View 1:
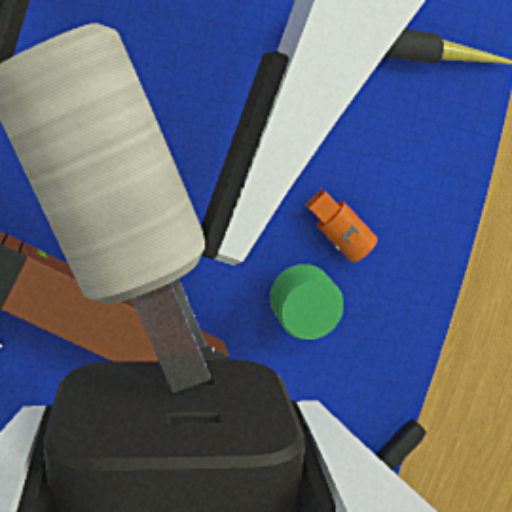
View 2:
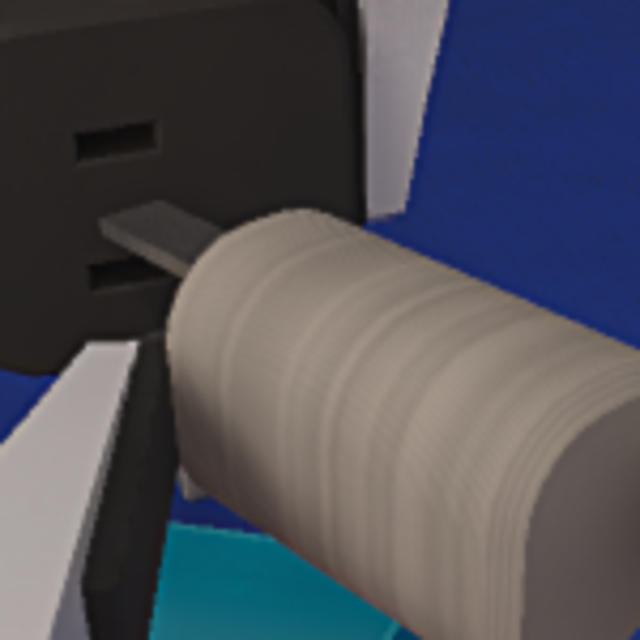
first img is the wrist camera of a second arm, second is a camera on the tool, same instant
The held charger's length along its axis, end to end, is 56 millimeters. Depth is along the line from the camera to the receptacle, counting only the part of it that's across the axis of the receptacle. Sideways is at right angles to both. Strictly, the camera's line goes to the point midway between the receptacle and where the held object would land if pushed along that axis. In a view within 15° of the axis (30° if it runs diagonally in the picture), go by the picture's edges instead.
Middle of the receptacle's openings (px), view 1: (192, 398)
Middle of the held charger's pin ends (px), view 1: (191, 368)
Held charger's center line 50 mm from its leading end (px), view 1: (64, 82)
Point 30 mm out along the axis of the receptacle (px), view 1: (192, 211)
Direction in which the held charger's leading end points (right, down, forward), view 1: [0.39, 0.83, 0.39]
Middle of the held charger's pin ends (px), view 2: (134, 280)
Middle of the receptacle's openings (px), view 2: (124, 209)
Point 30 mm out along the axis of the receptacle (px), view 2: (207, 355)
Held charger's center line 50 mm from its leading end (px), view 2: (543, 506)
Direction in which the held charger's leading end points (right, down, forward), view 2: [-0.66, -0.32, 0.68]
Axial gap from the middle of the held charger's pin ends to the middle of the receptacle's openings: 2.4 mm
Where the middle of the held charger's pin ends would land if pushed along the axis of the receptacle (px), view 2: (128, 270)
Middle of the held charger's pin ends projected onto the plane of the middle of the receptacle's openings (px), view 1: (191, 381)

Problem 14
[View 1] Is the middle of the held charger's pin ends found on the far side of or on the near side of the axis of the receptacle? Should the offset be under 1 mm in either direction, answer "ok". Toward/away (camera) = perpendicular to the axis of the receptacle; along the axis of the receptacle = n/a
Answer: Far side

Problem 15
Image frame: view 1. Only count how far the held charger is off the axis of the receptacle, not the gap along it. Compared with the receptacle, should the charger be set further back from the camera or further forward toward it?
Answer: Further forward

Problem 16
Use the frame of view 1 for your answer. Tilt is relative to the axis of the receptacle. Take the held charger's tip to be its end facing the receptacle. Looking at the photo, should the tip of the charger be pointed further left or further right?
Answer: It should be pointed further left.

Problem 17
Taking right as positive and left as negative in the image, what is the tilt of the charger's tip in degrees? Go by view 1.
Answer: 21.5°

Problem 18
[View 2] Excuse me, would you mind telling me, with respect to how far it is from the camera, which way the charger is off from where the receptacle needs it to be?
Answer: Too far from the camera
